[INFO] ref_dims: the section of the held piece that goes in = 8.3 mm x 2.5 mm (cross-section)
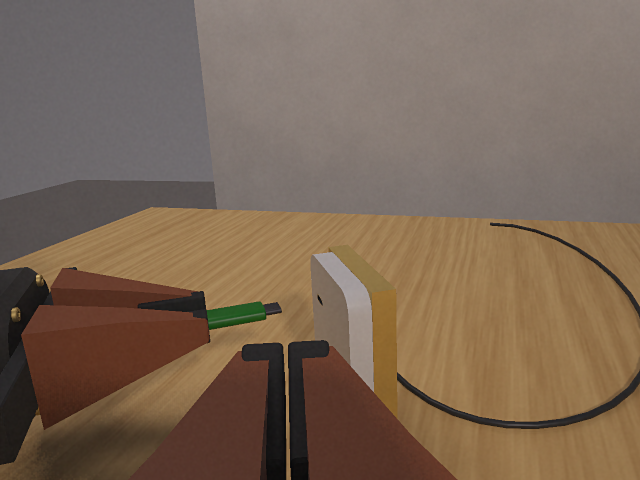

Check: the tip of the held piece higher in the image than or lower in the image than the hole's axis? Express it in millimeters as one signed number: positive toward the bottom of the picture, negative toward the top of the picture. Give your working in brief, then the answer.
Leading end at (279, 307), hole at (319, 299)
Gap along the axis ≈ 17.7 mm
Pushed straight in, it lands at (319, 301)
Its miss has a component of 1.4 px toward the bottom of the picture
Scale that way ≈ 2.33 px/mm
Offset = 1.4 / 2.33 = 0.6 mm
Final answer: 0.6
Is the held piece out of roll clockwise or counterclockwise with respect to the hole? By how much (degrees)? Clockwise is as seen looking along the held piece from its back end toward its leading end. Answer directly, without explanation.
0°
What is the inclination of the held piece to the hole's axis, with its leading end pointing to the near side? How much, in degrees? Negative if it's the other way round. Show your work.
If it were straight, the held piece would be seen about 82° from end-on
It's seen about 79° from end-on
Its back end leans 82 - 79 = 3° to the near side, so its leading end points to the far side
Final answer: -3
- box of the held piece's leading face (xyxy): [277, 302, 281, 312]
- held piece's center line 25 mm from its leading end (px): (220, 317)
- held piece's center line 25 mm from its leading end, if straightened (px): (220, 316)
